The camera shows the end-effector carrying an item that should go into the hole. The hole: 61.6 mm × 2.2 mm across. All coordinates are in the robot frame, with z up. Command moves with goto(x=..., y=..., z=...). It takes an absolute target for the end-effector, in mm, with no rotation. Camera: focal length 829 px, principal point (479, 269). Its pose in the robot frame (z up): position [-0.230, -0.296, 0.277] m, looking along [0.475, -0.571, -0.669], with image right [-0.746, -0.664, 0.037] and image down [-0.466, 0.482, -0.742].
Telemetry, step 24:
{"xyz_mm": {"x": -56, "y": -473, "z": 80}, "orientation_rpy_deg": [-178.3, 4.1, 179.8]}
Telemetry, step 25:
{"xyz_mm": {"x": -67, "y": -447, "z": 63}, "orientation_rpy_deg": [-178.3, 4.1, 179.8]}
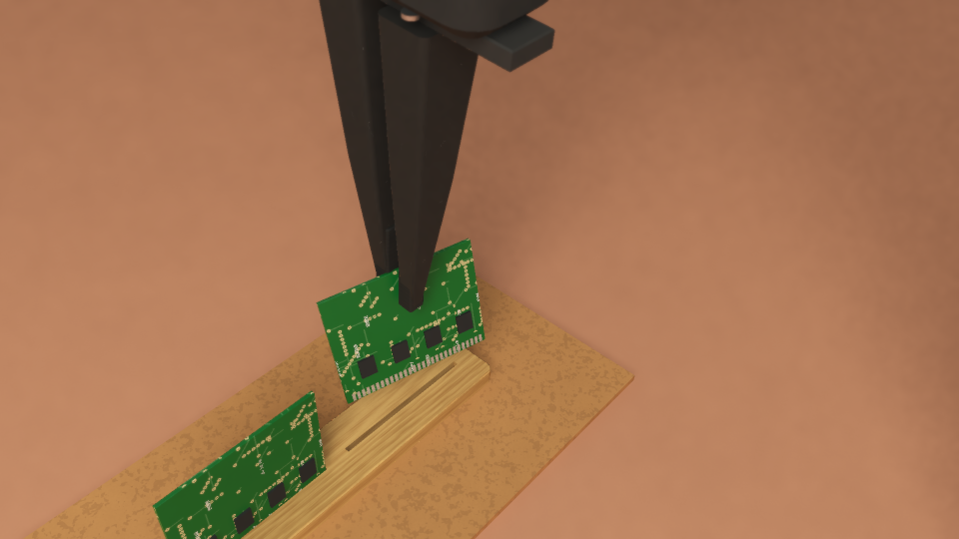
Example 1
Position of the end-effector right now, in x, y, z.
{"x": -67, "y": -447, "z": 63}

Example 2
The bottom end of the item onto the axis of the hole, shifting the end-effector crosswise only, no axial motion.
goto(x=-66, y=-440, z=63)

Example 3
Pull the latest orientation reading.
[-178.3, 4.1, 179.8]

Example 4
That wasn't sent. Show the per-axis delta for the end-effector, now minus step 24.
{"x": -11, "y": 26, "z": -17}
